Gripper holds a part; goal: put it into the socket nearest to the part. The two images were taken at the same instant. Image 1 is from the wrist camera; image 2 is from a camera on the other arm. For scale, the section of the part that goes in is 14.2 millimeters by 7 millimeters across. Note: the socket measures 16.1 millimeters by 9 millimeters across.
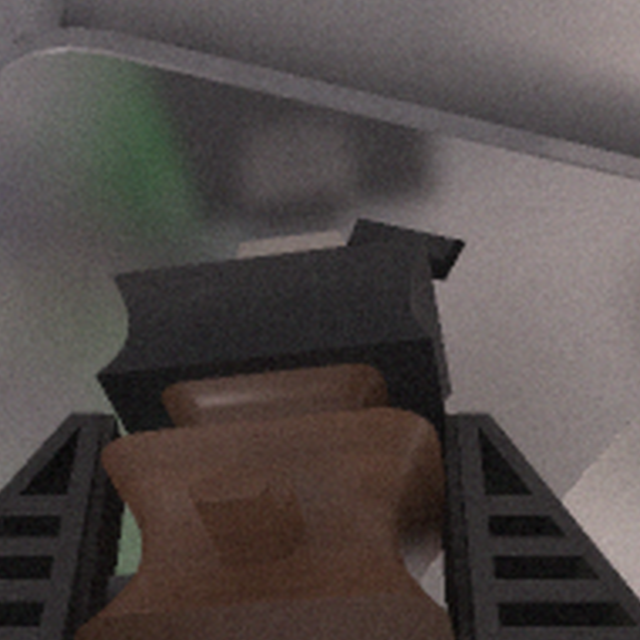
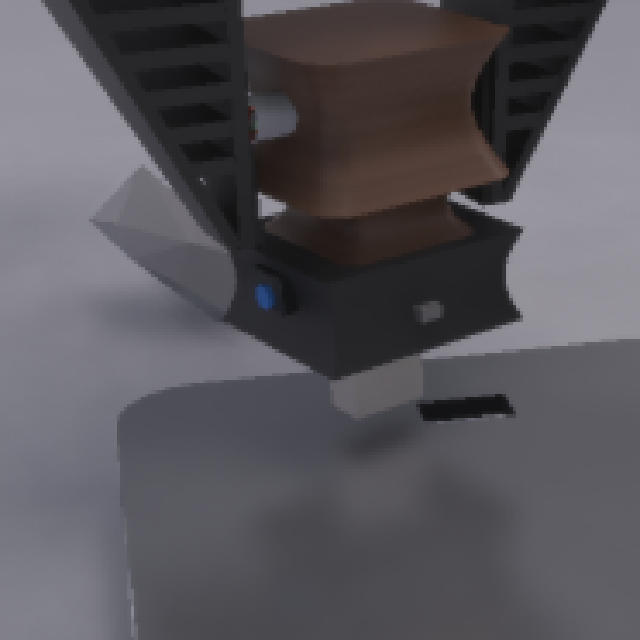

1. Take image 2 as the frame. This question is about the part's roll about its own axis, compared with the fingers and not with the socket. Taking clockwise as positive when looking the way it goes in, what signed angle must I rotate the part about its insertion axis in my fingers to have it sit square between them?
10°
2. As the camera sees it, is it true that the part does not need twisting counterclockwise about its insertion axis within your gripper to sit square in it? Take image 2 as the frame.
Yes
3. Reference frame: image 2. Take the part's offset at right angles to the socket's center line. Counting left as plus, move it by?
-15 mm
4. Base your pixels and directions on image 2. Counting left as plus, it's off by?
15 mm
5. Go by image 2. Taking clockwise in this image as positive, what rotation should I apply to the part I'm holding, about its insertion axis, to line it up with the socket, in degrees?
+27°
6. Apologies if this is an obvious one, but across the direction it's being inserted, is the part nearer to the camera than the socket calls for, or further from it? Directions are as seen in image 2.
nearer
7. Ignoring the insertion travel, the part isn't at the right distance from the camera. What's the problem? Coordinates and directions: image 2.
It's too close to the camera.
